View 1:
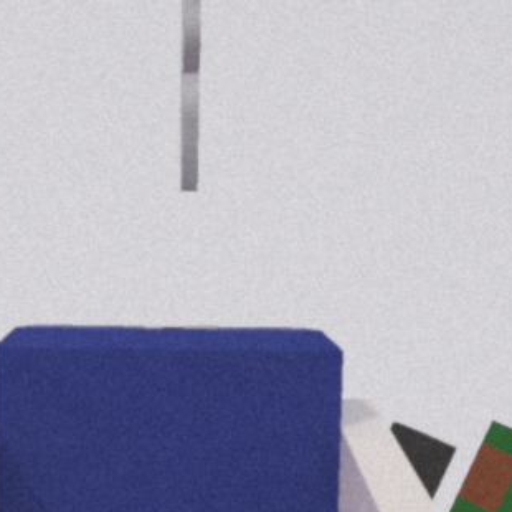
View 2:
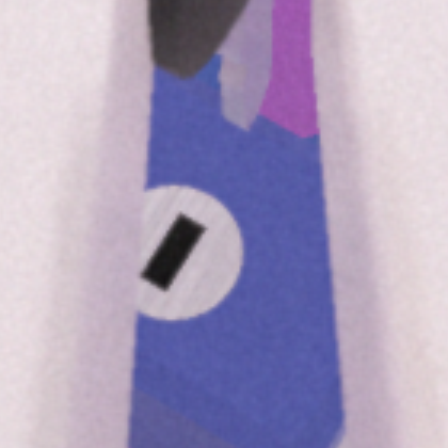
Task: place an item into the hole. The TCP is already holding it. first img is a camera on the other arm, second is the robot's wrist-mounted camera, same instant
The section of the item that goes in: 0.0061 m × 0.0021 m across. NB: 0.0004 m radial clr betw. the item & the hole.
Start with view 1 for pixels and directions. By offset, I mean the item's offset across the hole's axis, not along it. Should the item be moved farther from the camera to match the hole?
No
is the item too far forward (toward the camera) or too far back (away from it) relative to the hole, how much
too far back, 8.3 mm
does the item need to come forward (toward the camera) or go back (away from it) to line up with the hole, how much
forward, 8.3 mm
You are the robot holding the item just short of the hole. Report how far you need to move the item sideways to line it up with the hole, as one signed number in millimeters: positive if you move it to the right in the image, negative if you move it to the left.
-2.0 mm
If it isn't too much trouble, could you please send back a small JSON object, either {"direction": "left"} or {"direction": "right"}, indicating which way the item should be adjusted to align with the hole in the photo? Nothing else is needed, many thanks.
{"direction": "left"}
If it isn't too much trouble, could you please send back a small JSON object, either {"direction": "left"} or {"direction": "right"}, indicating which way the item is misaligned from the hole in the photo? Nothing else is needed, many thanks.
{"direction": "right"}
